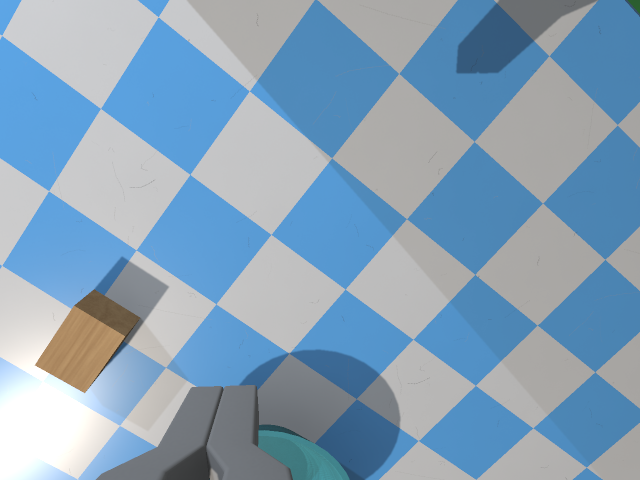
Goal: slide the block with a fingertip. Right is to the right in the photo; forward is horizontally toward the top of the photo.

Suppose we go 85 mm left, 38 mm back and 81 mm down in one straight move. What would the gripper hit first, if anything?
Nothing
